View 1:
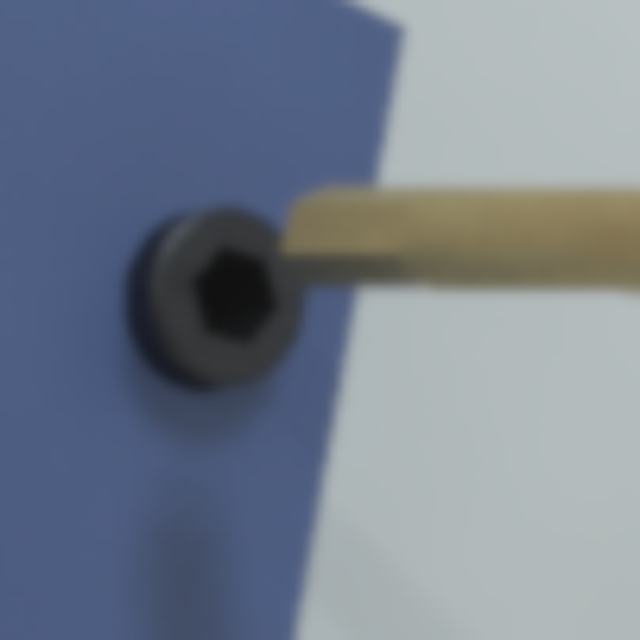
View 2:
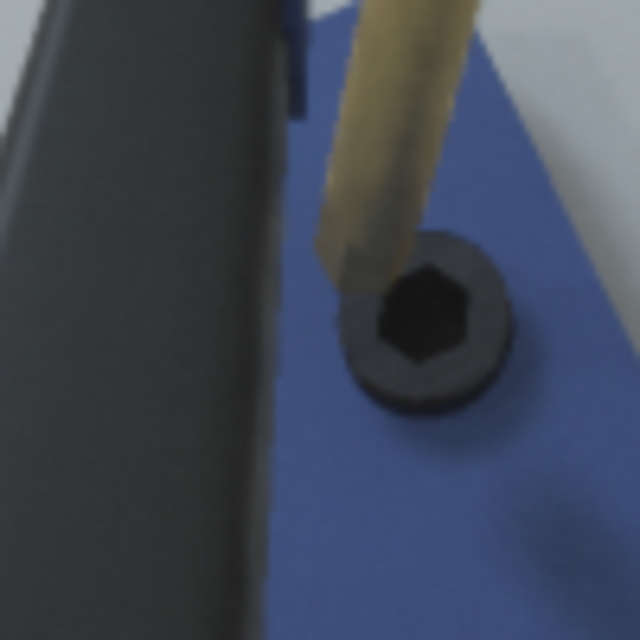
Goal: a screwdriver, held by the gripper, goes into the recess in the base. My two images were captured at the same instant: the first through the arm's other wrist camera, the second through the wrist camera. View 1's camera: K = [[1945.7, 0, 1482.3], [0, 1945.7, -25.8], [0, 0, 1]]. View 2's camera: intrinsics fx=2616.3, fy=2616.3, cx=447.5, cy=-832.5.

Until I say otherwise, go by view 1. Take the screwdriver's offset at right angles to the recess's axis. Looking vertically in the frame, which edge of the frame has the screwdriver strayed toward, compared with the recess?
The top edge
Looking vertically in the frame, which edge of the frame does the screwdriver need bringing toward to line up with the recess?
The bottom edge
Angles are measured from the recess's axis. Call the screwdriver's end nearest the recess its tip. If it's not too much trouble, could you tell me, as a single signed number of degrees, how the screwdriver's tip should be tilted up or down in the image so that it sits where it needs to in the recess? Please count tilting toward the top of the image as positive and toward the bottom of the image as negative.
-10°
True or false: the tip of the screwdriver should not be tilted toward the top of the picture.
True
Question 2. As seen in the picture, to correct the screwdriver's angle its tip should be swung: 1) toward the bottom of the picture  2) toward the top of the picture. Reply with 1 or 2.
1
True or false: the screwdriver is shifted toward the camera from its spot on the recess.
True
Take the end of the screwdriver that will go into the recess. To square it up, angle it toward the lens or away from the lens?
Away from the lens
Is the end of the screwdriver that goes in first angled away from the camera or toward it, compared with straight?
toward
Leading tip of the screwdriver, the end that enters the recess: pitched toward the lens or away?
Toward the lens
